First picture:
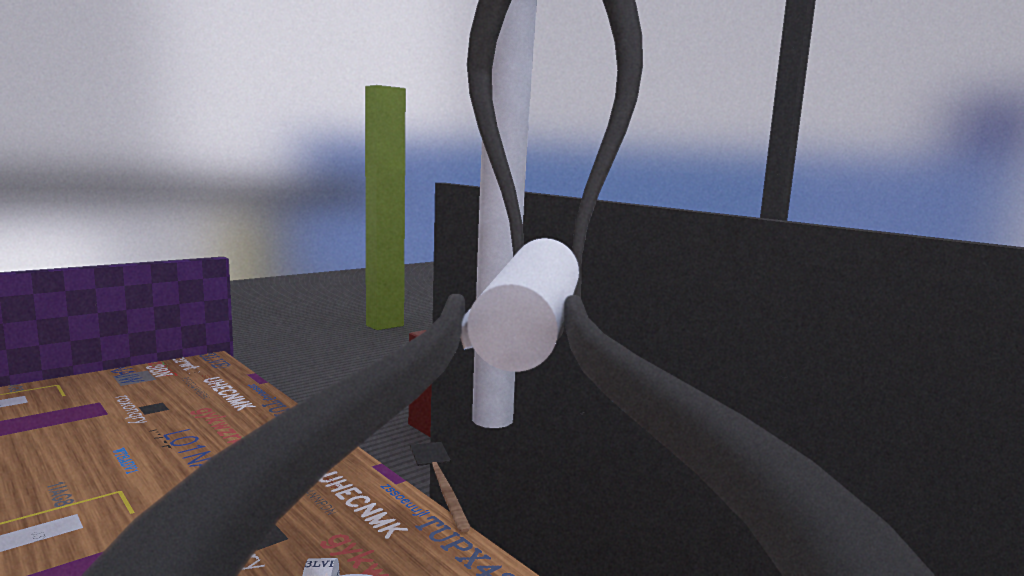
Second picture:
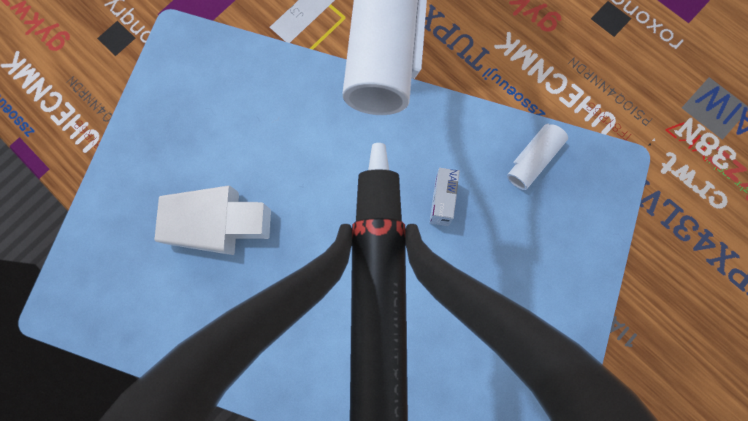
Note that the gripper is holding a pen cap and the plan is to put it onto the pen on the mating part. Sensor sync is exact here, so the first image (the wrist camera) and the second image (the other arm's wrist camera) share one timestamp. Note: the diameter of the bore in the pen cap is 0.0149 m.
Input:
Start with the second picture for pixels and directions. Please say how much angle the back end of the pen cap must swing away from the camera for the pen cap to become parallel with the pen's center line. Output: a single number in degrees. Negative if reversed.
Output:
-1
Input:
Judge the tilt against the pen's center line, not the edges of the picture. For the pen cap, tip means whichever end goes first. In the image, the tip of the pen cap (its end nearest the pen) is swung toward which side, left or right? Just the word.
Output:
left
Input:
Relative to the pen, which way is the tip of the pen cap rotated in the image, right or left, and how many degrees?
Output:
Left, 5 degrees
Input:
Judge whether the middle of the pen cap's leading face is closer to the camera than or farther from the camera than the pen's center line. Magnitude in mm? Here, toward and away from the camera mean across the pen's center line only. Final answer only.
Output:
Closer, 20 mm
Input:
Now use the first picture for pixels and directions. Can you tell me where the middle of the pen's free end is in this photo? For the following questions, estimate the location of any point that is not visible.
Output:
(541, 335)
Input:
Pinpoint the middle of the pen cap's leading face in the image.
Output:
(545, 271)
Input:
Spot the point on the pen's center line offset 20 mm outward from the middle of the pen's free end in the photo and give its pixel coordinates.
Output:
(538, 358)
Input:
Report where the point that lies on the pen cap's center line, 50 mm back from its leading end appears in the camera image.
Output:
(514, 325)
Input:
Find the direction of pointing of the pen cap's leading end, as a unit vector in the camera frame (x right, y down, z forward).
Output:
[0.17, -0.25, 0.95]
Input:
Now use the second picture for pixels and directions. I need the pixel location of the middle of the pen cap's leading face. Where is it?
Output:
(375, 100)
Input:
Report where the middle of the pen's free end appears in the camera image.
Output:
(378, 145)
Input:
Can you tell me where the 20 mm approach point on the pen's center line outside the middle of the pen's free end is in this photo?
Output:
(378, 87)
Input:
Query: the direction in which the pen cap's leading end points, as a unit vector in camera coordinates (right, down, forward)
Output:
[-0.09, 0.97, -0.25]
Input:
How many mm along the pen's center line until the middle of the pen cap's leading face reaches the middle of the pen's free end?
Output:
5 mm
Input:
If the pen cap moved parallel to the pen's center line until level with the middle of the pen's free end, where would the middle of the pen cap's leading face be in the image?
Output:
(375, 117)
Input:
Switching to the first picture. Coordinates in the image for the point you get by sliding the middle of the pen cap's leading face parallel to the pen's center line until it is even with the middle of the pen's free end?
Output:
(546, 267)
